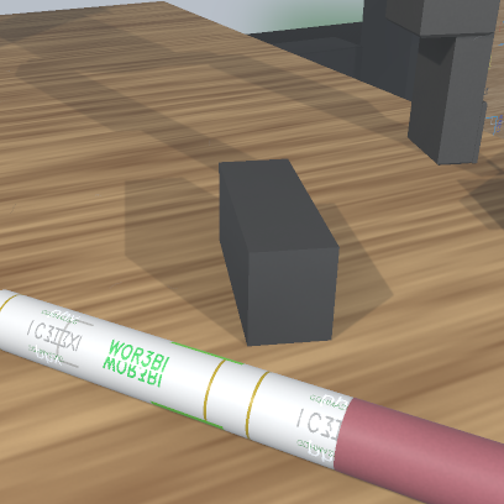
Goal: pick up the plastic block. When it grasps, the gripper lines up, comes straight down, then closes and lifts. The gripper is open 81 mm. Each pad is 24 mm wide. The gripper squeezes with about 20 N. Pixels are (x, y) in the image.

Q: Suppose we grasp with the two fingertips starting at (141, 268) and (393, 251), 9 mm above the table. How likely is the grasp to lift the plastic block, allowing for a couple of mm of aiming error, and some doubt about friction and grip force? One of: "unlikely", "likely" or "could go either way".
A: likely
